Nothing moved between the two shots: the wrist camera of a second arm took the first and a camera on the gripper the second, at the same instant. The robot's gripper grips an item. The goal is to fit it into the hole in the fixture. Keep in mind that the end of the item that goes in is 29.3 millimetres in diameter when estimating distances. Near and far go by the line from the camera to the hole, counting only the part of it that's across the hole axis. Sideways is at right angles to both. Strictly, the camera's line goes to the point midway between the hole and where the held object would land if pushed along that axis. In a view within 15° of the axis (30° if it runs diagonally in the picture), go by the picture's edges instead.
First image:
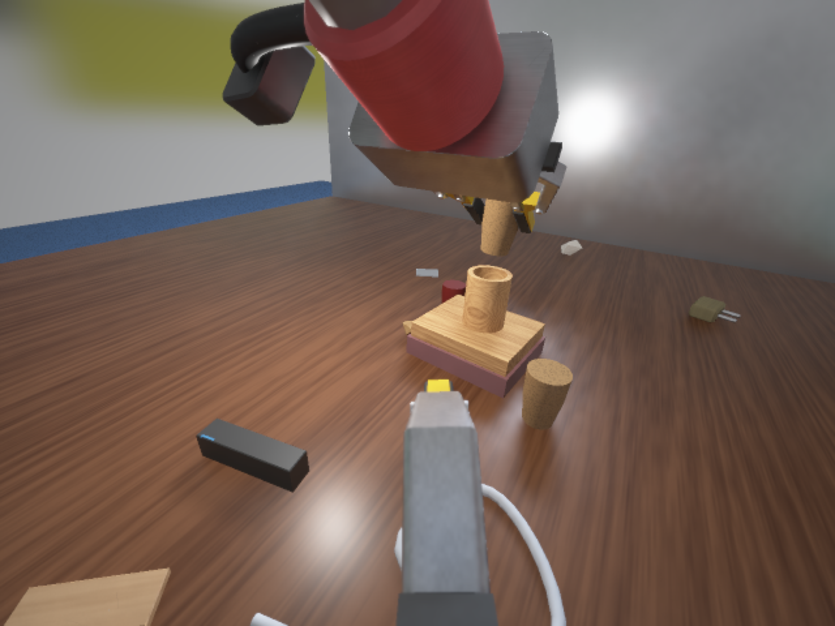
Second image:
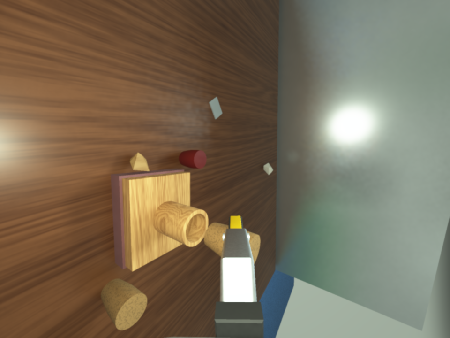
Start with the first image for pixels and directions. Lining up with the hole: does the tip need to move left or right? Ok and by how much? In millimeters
Left, 1 mm
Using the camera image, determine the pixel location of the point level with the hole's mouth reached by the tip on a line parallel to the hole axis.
(491, 273)
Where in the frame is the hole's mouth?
(490, 273)
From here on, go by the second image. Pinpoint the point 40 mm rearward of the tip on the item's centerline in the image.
(247, 250)
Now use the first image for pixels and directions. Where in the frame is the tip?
(494, 250)
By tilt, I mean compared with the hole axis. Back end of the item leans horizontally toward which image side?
Right
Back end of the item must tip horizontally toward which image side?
Left
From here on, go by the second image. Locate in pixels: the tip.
(211, 233)
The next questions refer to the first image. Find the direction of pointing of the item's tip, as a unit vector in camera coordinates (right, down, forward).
[-0.11, 0.86, 0.50]
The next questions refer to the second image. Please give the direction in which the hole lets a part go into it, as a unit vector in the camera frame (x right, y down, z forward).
[-0.82, -0.08, 0.57]
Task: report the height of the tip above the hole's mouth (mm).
20 mm
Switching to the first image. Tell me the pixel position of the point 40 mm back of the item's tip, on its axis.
(505, 202)
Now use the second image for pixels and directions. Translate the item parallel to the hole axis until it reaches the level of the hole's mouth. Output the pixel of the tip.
(196, 228)
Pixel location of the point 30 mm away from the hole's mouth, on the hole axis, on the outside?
(219, 236)
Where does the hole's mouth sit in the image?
(196, 227)
